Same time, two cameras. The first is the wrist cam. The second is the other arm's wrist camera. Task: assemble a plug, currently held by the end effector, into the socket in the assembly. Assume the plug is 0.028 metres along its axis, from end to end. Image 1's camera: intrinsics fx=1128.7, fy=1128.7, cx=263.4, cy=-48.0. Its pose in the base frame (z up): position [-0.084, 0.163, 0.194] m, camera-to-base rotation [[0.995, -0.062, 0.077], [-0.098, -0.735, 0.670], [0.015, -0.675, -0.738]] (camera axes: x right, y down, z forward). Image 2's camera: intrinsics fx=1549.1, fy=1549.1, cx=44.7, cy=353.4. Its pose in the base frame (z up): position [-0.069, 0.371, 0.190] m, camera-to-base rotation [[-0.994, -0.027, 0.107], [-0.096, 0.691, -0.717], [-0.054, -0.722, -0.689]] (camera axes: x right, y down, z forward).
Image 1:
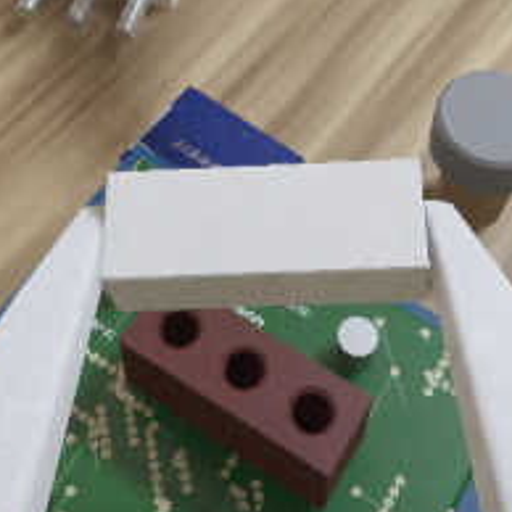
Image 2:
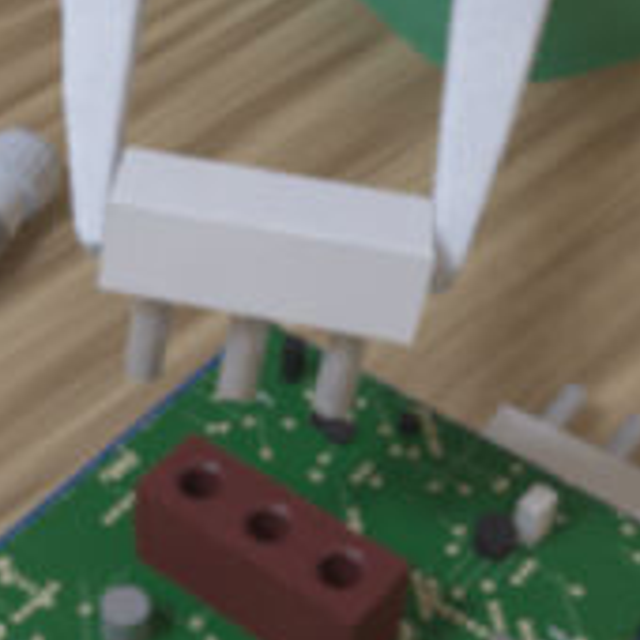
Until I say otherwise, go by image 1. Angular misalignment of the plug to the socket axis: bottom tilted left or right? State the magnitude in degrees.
6° right

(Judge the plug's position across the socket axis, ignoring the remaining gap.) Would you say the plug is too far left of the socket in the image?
No

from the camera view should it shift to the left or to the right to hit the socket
to the left

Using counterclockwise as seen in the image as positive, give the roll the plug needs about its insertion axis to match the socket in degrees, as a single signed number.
-32

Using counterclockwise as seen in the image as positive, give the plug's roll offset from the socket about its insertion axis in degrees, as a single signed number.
32

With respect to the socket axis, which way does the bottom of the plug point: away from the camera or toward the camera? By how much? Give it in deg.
9° away

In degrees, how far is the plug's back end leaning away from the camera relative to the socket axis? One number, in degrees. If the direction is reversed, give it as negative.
-9
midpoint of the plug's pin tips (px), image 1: [281, 291]
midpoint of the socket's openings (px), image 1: [243, 368]
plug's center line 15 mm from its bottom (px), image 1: [271, 254]
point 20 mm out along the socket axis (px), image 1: [244, 309]
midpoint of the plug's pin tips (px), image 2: [236, 388]
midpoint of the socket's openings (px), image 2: [268, 522]
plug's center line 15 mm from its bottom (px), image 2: [256, 290]
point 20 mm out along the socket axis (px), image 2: [275, 421]
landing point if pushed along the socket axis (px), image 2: [231, 519]
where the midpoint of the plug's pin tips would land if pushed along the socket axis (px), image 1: [277, 367]
